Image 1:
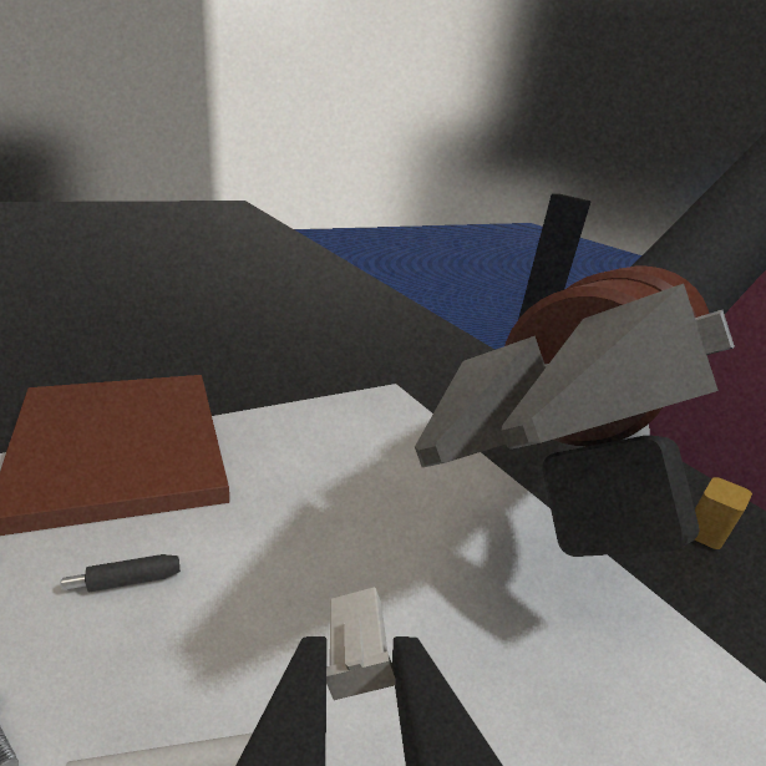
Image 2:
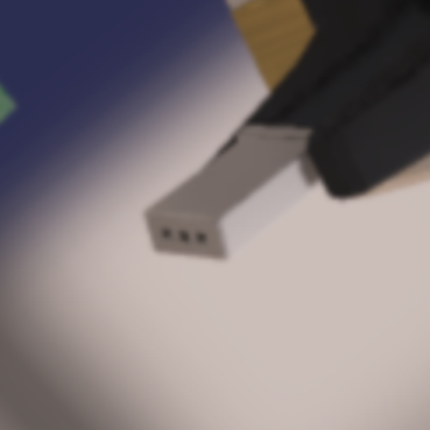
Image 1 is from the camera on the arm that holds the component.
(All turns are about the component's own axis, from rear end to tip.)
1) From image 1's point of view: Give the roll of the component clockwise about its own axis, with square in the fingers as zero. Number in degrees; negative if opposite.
-18

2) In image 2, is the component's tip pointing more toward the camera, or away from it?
toward
